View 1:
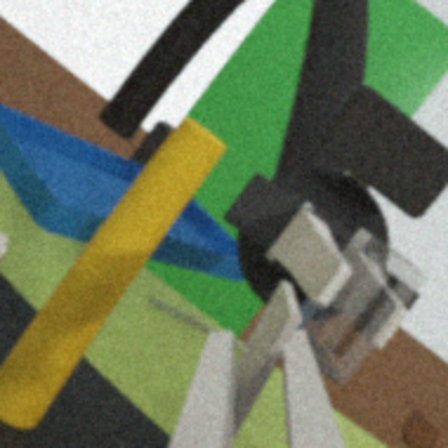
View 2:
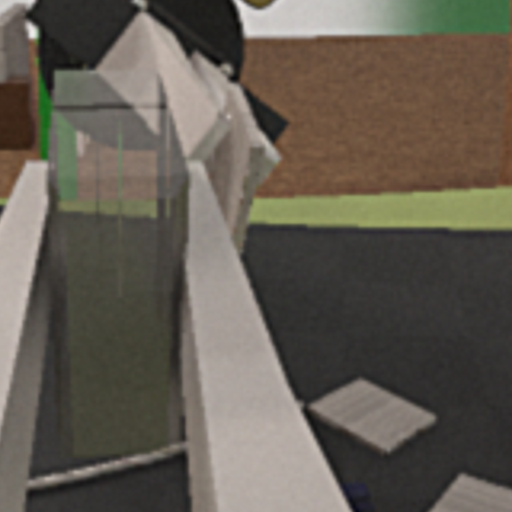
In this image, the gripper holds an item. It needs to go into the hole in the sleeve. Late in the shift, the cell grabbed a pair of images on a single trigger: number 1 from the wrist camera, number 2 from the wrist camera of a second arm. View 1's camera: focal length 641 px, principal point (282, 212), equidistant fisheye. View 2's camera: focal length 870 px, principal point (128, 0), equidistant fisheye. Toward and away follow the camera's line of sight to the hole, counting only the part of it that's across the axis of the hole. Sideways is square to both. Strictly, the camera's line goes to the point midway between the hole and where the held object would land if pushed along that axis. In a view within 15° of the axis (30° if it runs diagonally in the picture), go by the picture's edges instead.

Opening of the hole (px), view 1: (365, 317)
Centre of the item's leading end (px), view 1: (259, 331)
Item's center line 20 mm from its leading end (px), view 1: (260, 358)
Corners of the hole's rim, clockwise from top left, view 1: (391, 274), (400, 280), (339, 359), (331, 353)
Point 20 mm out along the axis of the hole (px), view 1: (384, 340)
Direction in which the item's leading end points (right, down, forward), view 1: [-0.04, -0.06, 1.00]
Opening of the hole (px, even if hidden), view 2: (107, 191)
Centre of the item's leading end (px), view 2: (244, 211)
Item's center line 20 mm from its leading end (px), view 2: (230, 163)
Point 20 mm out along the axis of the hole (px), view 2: (103, 137)
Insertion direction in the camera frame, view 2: [0.06, 0.22, -0.97]
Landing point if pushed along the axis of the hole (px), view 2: (268, 271)
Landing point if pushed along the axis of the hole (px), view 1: (255, 308)
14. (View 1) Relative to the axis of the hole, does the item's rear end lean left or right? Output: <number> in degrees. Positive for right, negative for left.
-1
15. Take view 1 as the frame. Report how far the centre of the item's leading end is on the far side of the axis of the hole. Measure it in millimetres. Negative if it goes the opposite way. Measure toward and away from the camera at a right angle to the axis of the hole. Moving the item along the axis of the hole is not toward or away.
-14.5
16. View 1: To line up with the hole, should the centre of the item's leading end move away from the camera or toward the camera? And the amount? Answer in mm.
14.5 mm away
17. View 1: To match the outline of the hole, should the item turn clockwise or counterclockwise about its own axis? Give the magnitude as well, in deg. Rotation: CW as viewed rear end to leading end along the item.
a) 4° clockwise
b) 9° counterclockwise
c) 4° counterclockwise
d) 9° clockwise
d
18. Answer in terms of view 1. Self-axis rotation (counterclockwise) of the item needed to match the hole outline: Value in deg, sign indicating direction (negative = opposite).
-9
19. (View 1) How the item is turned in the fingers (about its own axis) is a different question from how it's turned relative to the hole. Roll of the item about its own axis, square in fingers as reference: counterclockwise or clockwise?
Clockwise
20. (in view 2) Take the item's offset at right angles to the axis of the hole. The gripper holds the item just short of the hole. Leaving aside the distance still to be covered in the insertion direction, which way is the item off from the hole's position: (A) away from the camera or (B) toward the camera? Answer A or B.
A
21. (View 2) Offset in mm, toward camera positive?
-19.3 mm
